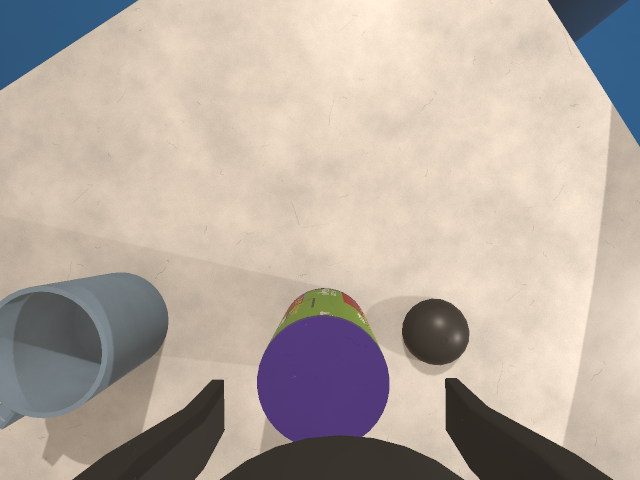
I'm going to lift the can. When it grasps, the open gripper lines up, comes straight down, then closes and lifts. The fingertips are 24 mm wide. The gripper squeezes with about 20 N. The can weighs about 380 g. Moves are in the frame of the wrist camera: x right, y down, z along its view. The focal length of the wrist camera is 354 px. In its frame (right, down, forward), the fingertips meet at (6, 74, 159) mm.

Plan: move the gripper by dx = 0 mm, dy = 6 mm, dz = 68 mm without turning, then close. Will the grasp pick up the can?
Yes
